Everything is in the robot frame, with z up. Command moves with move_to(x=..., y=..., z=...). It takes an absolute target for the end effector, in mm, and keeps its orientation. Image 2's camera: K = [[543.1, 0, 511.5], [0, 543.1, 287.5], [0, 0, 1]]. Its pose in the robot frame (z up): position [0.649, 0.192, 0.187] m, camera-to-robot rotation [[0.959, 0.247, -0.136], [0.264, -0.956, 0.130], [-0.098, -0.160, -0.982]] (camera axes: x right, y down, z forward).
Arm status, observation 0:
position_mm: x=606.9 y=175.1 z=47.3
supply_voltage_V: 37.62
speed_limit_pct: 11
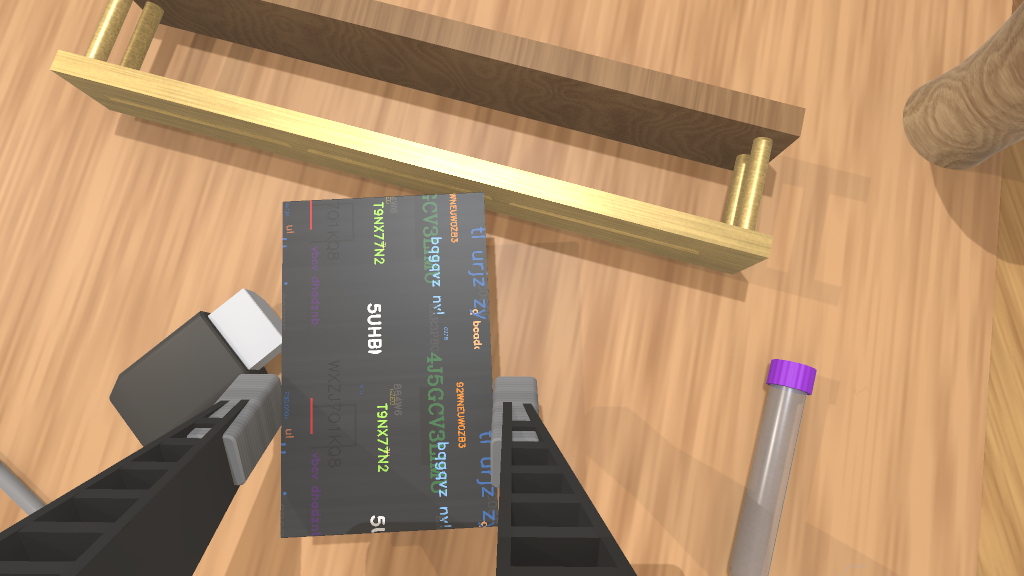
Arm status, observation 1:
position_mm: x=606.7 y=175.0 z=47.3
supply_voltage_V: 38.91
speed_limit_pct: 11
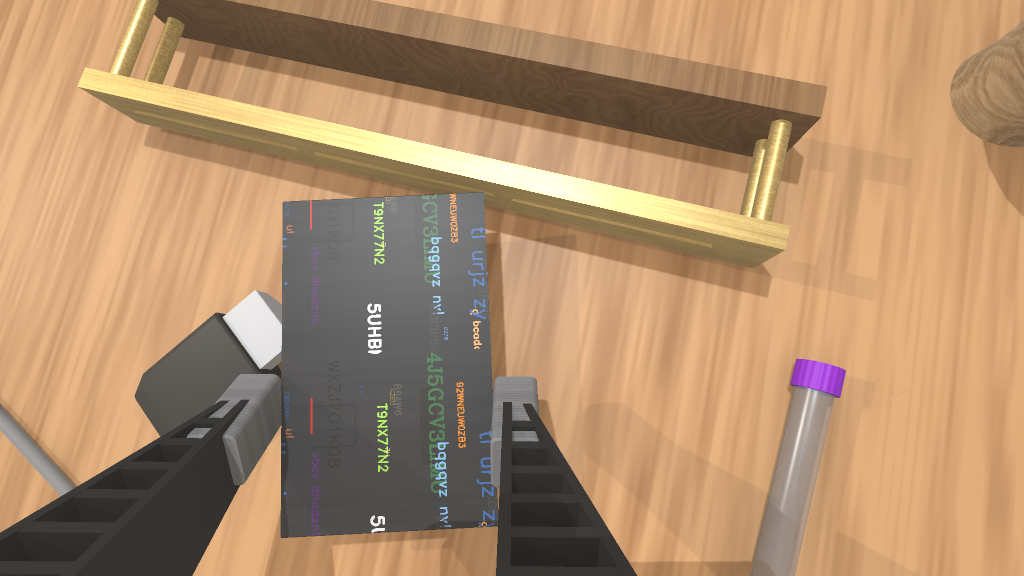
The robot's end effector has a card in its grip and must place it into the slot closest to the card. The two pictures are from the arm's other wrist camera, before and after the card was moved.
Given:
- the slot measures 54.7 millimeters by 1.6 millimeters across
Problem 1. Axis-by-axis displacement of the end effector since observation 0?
x=-0.2 y=-0.1 z=0.0
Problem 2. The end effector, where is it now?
x=606.7 y=175.0 z=47.3
